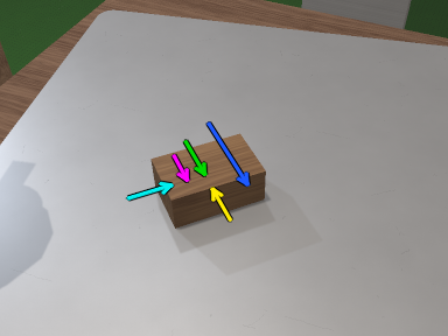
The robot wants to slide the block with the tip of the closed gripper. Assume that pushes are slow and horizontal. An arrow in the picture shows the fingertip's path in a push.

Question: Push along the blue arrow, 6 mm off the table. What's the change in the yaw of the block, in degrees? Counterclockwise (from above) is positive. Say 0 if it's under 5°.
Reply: -47
